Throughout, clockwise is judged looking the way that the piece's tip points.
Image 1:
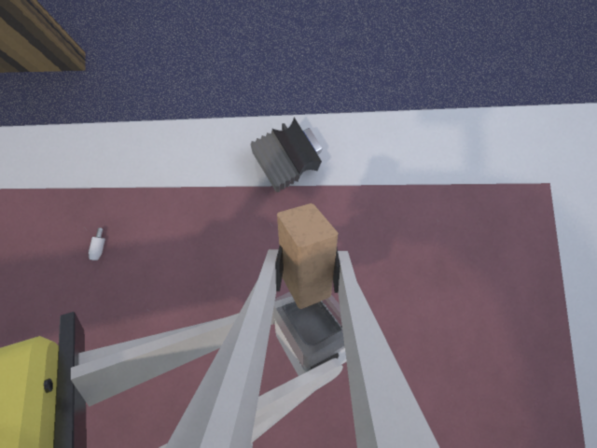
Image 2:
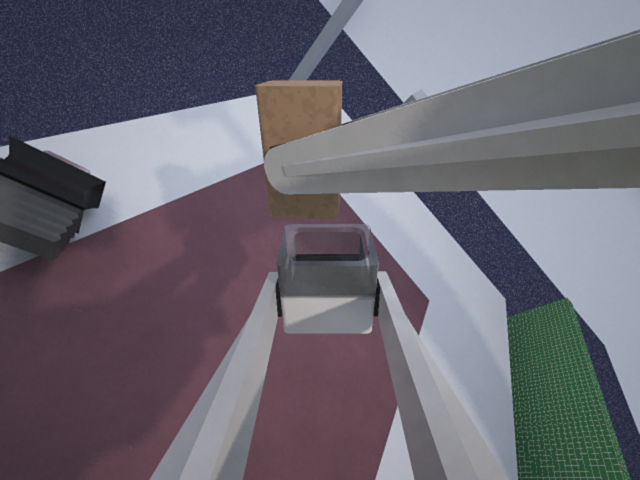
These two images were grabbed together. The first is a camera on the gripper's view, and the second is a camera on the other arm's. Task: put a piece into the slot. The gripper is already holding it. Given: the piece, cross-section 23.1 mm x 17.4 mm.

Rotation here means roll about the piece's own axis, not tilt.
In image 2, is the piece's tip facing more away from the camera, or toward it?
Away
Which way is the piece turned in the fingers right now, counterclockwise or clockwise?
Counterclockwise
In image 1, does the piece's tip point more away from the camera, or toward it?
Away
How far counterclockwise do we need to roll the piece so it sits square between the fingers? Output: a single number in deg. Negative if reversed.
-27
